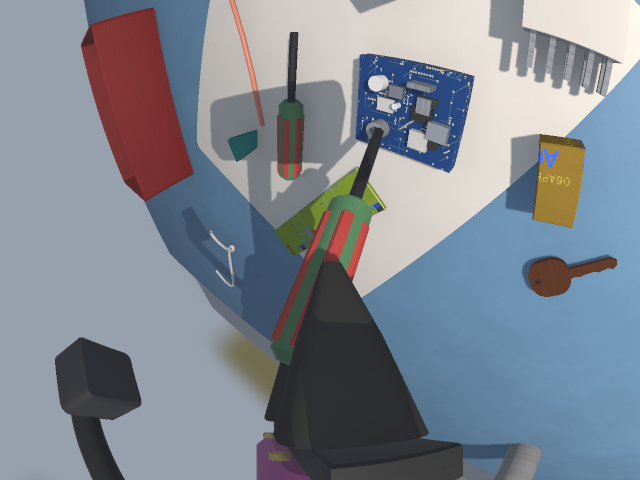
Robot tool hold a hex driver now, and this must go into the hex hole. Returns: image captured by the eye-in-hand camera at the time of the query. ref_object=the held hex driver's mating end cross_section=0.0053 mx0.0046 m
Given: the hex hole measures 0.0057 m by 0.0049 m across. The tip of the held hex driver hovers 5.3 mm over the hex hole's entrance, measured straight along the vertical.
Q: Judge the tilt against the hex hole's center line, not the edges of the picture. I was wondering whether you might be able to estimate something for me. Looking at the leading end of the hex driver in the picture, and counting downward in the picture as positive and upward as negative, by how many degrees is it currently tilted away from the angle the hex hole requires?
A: -25°
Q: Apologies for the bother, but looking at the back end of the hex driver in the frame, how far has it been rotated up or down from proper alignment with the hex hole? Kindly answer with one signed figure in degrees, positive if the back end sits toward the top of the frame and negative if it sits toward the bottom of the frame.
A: -25°
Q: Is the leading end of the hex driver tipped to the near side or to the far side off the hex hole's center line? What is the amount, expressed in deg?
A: 3 degrees to the far side
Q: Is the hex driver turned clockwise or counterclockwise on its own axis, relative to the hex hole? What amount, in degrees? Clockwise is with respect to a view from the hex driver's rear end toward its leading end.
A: Unclear from this view: probably between 42 degrees clockwise and 14 degrees clockwise. I'd look again from closer, or from another side.
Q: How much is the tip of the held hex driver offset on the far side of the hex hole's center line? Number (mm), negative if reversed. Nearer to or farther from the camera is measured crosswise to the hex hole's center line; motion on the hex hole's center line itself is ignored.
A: -6.1
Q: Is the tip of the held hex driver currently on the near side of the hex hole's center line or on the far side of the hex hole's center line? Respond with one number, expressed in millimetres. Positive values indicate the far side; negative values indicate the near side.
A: -6.1
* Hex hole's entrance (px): [374, 131]
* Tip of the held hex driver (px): [378, 131]
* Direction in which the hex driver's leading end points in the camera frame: [0.34, -0.82, 0.46]
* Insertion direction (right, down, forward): [0.63, -0.53, 0.56]
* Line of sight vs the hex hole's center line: 35 degrees
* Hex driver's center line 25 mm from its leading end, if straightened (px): [349, 147]
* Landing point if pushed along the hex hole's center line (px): [384, 128]
